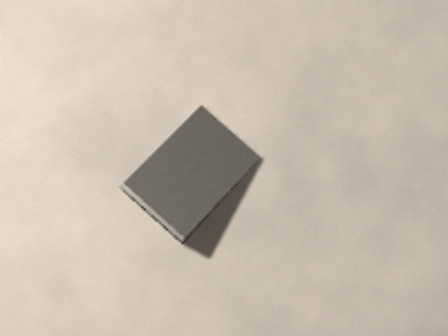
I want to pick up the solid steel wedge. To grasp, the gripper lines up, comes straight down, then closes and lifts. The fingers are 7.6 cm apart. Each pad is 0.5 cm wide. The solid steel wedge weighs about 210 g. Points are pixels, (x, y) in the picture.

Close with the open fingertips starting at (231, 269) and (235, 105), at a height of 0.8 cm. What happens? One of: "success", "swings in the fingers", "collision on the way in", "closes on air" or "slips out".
slips out
